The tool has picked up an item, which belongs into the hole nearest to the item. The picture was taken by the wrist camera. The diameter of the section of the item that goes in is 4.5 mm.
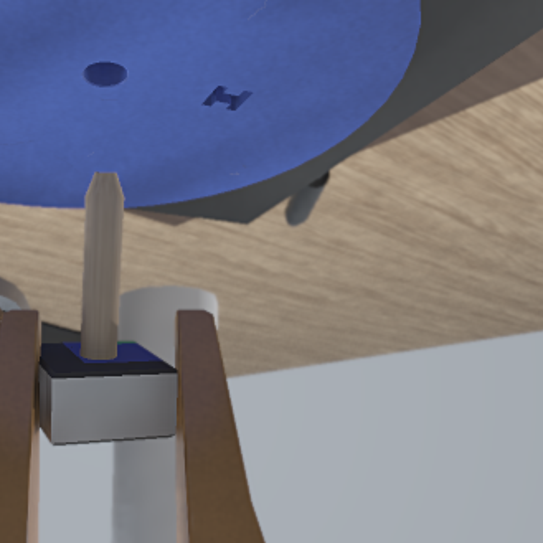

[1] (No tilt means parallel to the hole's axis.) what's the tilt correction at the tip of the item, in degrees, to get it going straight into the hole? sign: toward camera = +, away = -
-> -24°

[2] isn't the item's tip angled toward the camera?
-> yes

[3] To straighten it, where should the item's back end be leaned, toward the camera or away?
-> It should be leaned toward the camera.

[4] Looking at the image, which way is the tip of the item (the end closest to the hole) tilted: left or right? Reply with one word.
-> right

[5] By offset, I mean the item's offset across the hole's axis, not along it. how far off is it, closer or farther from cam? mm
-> closer, 3.3 mm

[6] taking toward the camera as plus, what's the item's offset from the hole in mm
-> +3.3 mm
